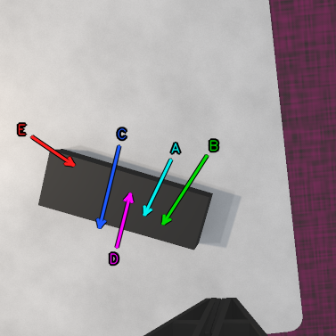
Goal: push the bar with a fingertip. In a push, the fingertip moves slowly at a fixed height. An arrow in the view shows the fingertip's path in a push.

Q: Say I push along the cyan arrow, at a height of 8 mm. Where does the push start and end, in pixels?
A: From (170, 160) to (144, 214)

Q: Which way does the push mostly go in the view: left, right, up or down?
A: down

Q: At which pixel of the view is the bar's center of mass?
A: (128, 199)

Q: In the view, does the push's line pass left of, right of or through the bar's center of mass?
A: Right of it

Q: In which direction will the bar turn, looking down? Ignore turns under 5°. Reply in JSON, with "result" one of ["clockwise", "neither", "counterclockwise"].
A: {"result": "clockwise"}
